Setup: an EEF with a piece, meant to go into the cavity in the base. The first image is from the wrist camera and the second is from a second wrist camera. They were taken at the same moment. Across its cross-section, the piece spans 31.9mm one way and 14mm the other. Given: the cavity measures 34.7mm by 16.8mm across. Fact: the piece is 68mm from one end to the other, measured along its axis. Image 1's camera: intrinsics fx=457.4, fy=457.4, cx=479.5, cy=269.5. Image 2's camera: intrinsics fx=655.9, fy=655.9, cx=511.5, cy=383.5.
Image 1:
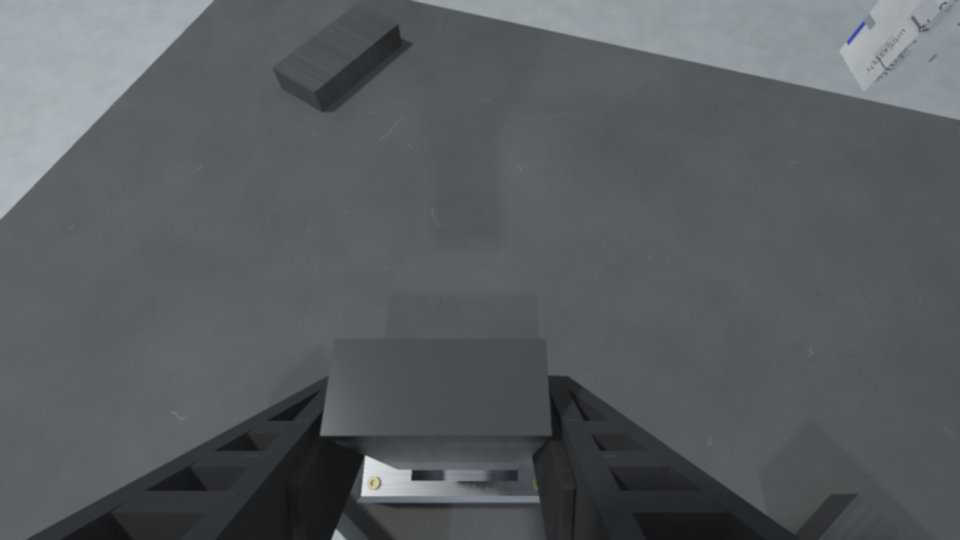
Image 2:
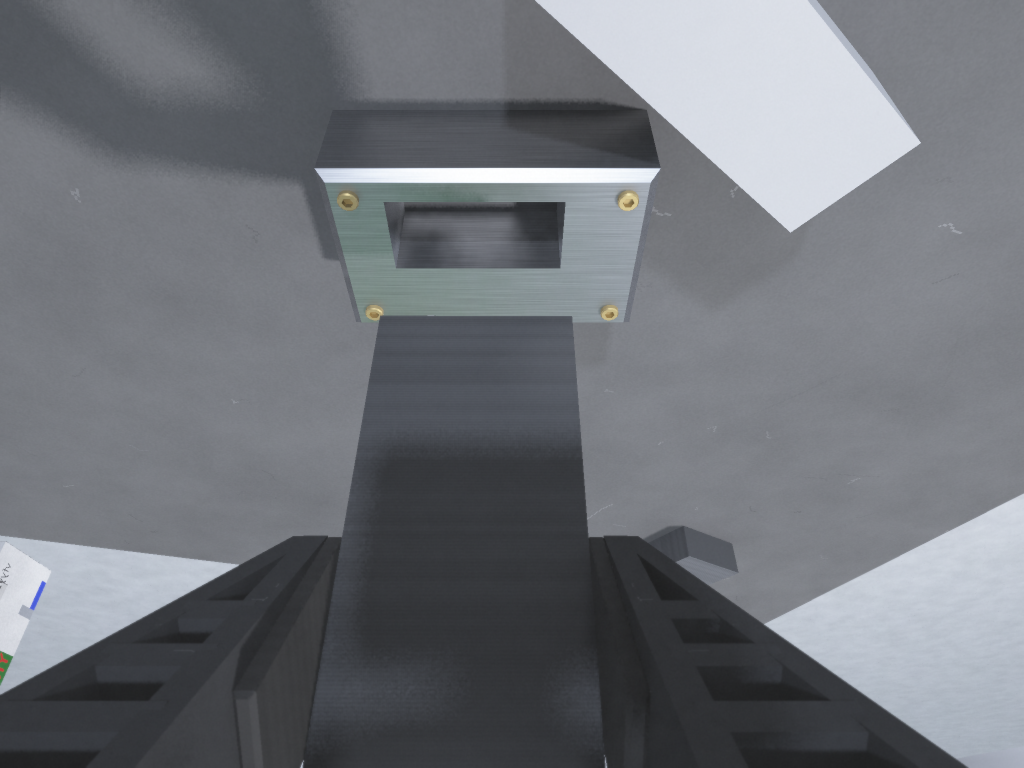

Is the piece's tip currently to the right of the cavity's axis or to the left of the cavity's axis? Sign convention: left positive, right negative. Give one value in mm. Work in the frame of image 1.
1.2

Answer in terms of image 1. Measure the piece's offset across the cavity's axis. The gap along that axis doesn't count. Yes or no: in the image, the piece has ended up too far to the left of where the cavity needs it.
Yes

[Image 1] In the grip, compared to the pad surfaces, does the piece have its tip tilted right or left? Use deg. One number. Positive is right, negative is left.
0

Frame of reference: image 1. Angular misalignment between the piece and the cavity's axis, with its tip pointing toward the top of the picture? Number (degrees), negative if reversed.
0
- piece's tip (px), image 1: (457, 442)
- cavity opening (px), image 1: (464, 453)
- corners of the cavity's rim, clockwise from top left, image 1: (414, 426), (516, 426), (518, 480), (410, 480)
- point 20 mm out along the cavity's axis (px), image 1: (462, 446)
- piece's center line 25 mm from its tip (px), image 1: (453, 429)
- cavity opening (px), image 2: (476, 236)
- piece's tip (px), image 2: (477, 343)
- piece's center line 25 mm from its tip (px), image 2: (472, 467)
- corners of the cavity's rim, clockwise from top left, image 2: (383, 202), (565, 202), (560, 268), (395, 268)
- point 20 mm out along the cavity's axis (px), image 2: (472, 308)
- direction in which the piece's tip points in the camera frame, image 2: [0.00, -0.79, 0.61]
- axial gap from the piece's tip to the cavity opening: 28.3 mm
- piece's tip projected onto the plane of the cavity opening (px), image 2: (482, 237)
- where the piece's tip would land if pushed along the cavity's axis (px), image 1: (461, 452)

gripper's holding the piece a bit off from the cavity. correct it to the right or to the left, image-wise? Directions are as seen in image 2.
to the left
